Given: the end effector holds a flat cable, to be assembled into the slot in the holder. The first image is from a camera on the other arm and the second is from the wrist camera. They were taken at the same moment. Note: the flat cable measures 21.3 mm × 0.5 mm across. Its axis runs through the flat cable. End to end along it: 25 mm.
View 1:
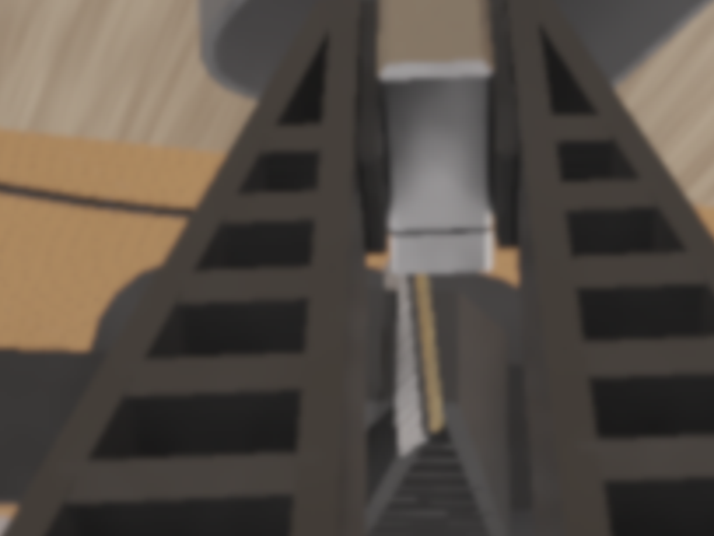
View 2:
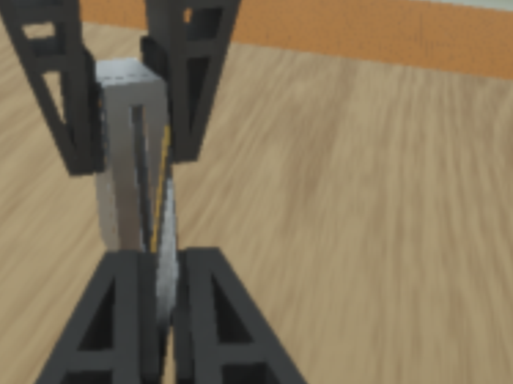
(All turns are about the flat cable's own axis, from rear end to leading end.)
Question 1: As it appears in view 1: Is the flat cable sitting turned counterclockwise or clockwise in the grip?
counterclockwise
